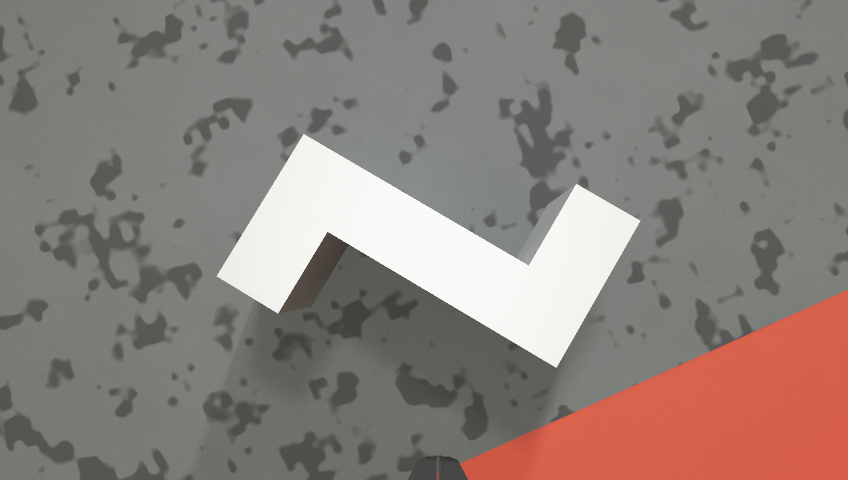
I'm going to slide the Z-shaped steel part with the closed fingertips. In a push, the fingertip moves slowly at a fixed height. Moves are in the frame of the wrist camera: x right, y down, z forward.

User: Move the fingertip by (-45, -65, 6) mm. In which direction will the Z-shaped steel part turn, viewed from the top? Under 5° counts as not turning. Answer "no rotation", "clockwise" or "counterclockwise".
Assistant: clockwise

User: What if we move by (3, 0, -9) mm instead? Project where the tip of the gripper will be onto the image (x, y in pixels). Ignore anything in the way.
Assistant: (451, 477)

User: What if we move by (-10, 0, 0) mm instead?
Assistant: (394, 462)
